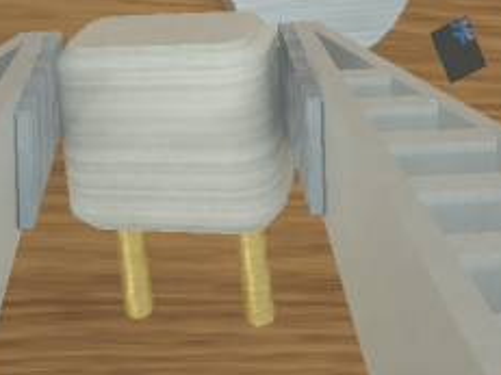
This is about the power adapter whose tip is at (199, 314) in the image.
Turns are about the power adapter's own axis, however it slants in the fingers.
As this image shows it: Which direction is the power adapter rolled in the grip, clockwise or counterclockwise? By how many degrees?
17.5 degrees clockwise
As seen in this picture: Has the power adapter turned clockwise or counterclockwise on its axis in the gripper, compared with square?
clockwise
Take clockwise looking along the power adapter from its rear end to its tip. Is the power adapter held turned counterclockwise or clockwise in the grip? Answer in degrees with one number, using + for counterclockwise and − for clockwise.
-17.5
